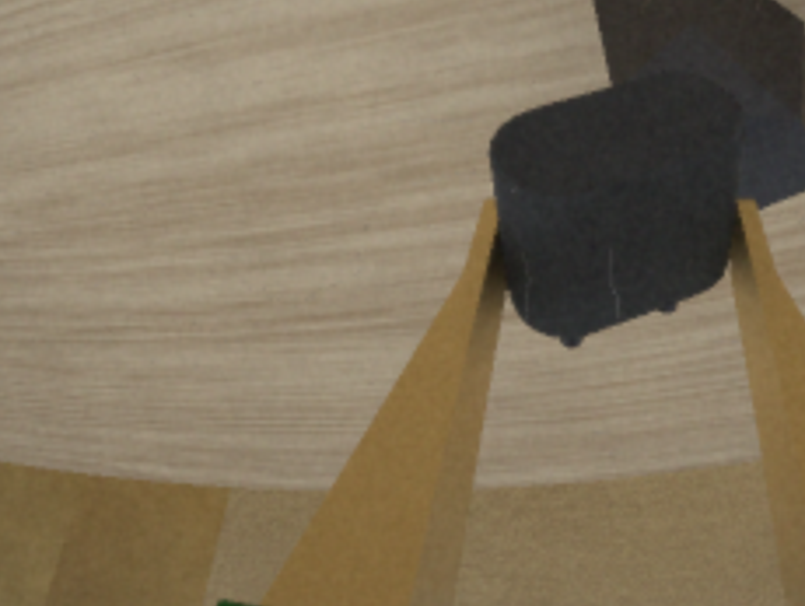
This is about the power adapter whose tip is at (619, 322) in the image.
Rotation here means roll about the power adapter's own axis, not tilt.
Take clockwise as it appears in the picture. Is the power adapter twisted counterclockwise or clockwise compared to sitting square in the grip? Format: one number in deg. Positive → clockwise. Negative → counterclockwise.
-24
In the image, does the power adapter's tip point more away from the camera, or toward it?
Away
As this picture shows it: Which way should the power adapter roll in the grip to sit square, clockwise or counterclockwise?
Clockwise
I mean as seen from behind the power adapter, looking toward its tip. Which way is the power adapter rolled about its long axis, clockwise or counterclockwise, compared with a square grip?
Counterclockwise
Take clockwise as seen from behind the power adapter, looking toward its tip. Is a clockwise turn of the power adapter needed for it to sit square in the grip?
Yes
